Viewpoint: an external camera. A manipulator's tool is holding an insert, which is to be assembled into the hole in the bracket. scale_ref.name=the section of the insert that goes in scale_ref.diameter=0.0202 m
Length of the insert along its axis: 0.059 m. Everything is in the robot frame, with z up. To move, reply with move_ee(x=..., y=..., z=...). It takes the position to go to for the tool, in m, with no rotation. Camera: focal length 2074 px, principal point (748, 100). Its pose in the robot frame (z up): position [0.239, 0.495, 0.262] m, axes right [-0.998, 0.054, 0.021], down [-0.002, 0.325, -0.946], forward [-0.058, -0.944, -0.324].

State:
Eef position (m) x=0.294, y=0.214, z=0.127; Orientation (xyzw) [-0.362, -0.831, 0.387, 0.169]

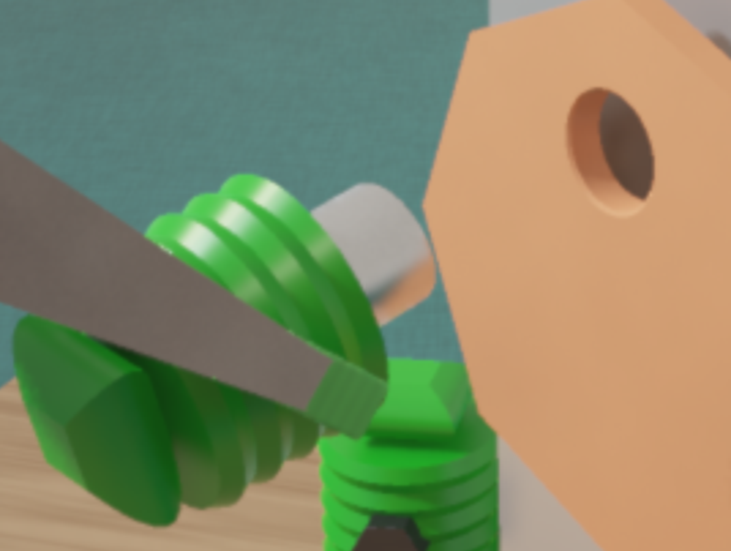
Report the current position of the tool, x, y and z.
x=0.294, y=0.214, z=0.127
